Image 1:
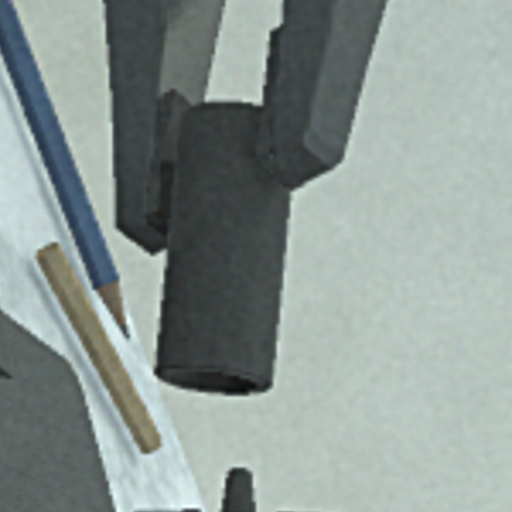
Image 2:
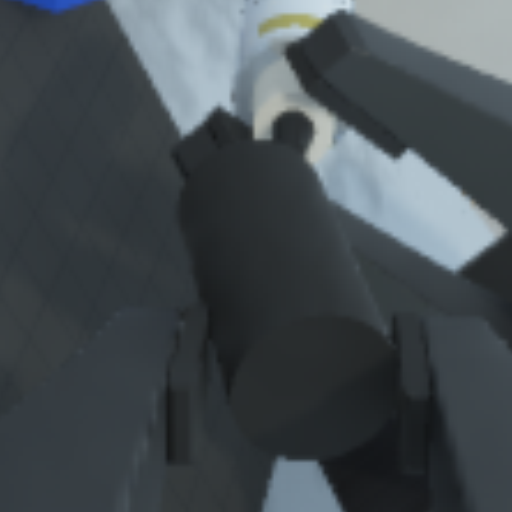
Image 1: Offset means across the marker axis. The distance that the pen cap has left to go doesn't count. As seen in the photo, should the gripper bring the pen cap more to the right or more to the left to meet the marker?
It should bring it more to the right.

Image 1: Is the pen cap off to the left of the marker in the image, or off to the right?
It's off to the left.

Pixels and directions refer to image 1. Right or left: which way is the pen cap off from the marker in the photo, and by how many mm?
Left, 3.6 mm

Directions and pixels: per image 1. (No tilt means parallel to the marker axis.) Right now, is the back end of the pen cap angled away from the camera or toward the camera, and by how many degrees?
Toward the camera, 13 degrees

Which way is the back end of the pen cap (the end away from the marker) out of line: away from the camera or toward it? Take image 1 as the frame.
Toward it

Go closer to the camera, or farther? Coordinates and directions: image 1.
Closer.

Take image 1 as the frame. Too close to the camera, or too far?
Too far.

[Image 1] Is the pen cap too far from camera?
Yes

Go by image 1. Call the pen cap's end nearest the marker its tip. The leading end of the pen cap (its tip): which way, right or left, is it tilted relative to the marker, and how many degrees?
Left, 4°

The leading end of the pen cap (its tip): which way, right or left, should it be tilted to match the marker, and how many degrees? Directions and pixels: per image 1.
Right, 4°

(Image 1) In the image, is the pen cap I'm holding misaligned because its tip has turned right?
No
